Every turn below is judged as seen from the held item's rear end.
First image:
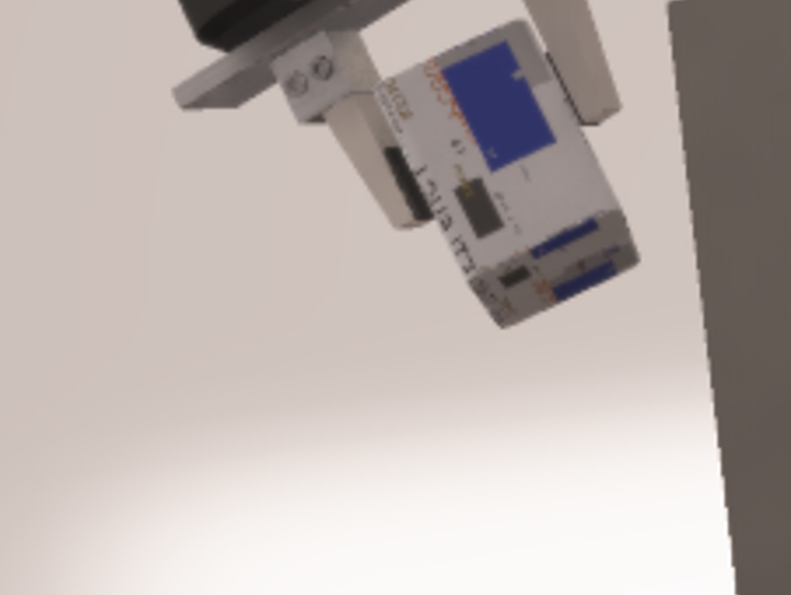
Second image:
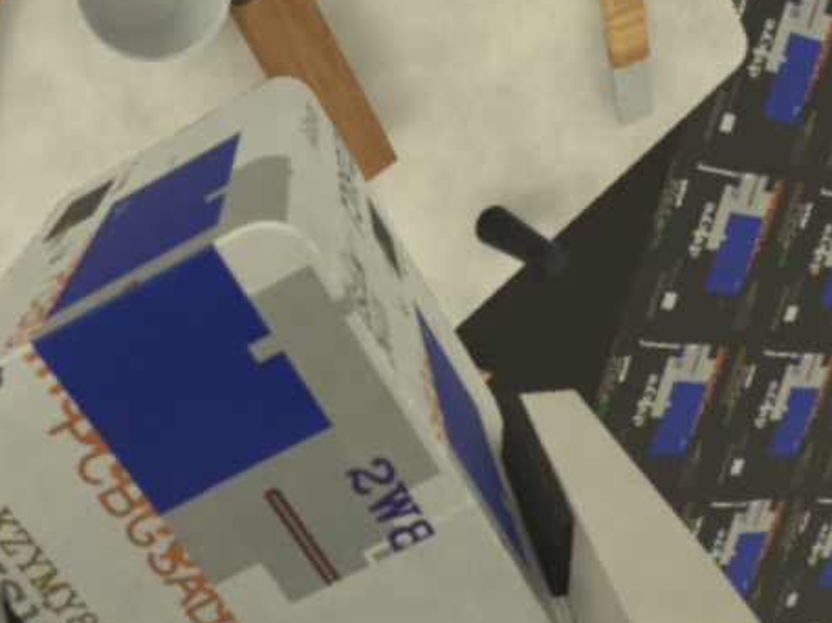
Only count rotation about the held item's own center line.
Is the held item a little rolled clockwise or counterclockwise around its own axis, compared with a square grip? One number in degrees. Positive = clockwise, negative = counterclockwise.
-27
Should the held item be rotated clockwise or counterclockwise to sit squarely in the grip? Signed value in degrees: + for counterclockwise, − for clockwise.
-27
